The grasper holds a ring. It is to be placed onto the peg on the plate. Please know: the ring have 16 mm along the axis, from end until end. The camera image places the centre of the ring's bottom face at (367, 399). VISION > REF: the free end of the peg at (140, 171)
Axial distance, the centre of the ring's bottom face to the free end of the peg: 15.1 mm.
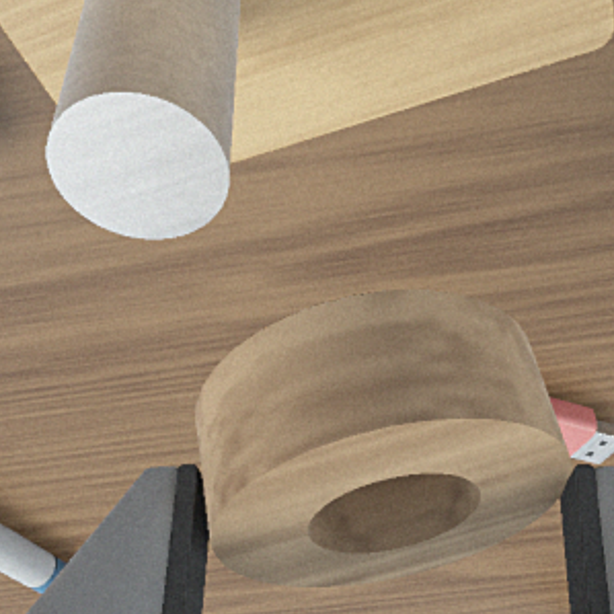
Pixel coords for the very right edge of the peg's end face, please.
(229, 178)
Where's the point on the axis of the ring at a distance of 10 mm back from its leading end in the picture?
(384, 469)
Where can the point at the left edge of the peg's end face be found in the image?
(47, 165)
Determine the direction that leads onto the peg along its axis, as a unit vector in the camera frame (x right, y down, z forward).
[-0.07, -0.82, 0.57]
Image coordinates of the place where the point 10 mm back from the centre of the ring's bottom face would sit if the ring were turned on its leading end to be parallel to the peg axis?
(371, 467)
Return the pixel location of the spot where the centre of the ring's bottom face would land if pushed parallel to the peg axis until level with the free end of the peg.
(361, 309)
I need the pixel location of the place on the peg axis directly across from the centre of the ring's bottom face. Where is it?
(124, 268)
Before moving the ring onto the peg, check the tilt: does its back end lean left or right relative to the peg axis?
right
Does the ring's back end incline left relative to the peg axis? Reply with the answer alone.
no
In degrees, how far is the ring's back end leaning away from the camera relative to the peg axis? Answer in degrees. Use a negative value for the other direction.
4
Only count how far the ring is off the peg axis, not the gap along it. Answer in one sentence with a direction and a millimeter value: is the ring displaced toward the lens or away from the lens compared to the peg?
It is displaced 20 mm away from the lens.
